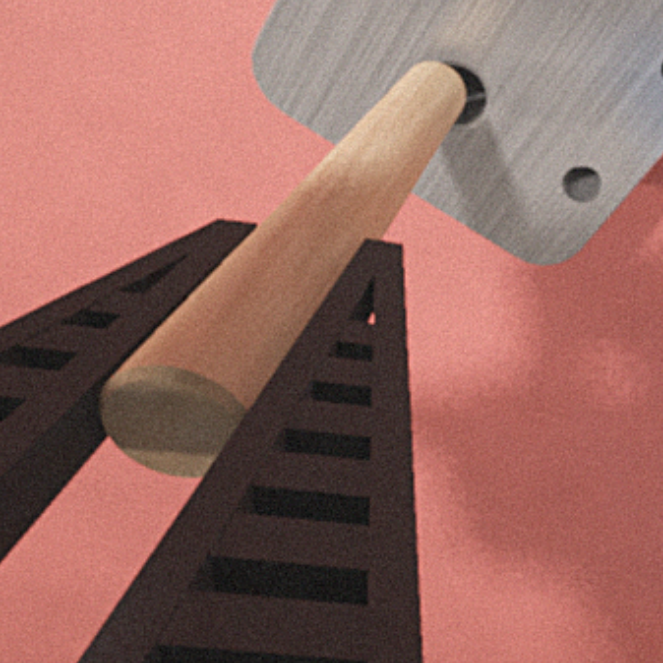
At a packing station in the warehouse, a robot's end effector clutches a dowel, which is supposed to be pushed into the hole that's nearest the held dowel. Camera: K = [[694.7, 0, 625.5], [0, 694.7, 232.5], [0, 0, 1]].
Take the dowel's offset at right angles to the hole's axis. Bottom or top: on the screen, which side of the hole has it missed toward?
top
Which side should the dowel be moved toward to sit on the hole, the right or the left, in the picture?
right
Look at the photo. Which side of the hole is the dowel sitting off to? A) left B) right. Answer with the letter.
A
